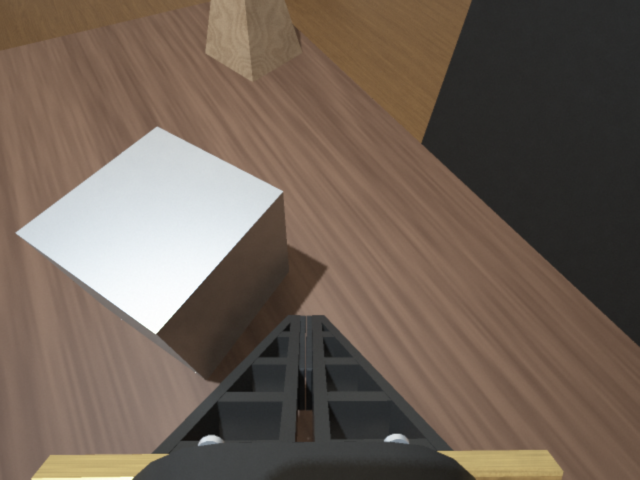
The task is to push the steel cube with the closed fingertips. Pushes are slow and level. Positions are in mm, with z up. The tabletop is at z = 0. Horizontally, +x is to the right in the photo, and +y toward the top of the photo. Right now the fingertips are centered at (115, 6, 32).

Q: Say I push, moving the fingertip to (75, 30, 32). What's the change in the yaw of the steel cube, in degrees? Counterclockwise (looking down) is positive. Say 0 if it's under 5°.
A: 0
